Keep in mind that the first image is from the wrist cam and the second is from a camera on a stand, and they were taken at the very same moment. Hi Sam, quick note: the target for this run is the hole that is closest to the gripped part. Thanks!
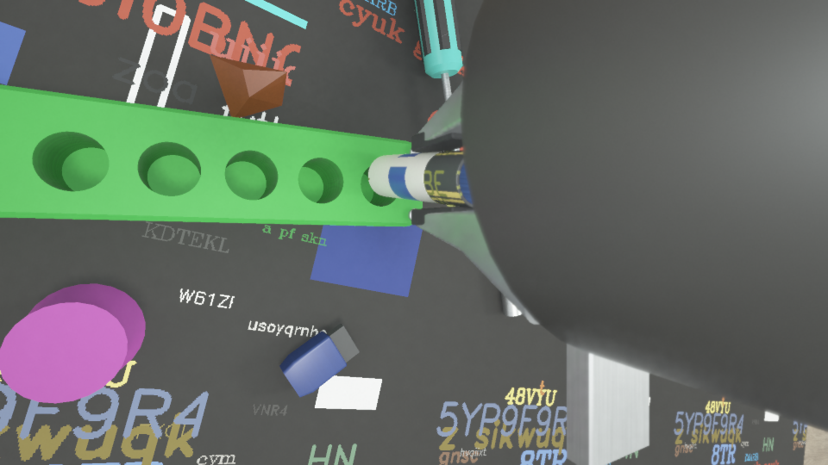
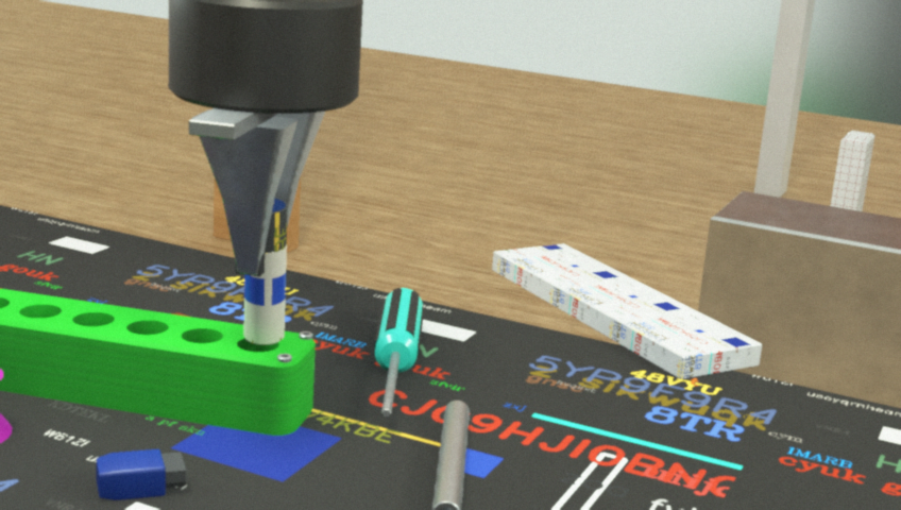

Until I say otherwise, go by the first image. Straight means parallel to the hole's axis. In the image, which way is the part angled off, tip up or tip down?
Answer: Tip up

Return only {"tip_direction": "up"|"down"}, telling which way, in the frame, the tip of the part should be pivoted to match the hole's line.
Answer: {"tip_direction": "down"}

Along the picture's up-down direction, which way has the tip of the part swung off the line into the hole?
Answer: Upward

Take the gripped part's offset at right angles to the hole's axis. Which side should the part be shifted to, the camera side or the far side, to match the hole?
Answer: The camera side, 2.5 mm.

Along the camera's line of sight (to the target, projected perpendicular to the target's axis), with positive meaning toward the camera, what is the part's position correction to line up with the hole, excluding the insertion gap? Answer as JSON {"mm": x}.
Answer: {"mm": 2.5}

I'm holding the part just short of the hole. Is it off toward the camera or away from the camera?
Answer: It's off away from the camera.

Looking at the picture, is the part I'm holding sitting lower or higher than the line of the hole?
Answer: higher
